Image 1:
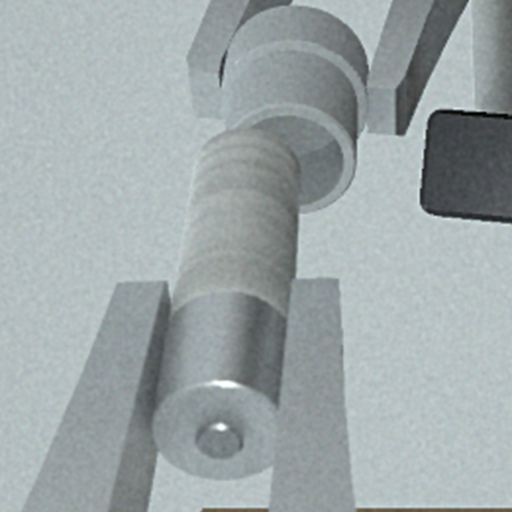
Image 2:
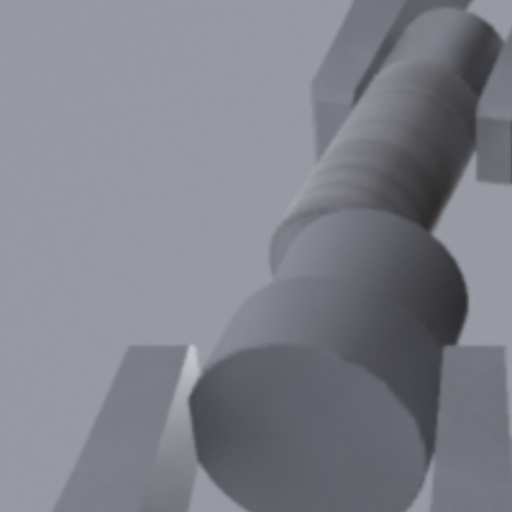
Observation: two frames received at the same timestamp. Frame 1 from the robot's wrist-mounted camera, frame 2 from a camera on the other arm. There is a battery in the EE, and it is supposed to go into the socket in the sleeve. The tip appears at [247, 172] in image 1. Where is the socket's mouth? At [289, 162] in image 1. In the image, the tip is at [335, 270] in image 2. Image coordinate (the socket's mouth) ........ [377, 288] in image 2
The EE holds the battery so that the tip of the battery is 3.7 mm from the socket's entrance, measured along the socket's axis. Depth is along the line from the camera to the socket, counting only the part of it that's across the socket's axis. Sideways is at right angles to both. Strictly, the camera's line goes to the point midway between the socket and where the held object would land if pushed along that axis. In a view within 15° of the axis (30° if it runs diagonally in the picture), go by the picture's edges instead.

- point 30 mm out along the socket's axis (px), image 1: [276, 306]
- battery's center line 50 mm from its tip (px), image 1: [220, 435]
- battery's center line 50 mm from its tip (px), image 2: [455, 61]
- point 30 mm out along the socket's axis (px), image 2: [445, 138]
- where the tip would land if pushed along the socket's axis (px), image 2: [325, 290]
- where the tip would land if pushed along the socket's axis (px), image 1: [249, 156]
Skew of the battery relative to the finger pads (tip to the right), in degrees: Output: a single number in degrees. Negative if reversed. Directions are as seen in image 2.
-1
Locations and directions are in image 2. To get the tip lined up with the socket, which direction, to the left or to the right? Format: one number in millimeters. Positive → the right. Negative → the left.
4
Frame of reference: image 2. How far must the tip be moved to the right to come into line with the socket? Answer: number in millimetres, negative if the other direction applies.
4
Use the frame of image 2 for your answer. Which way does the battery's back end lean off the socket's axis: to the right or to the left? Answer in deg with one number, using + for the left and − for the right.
-2
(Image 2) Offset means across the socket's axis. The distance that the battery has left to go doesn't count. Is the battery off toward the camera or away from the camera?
away from the camera
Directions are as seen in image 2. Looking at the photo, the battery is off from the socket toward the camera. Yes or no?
No
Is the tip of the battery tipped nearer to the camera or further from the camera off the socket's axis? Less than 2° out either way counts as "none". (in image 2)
none
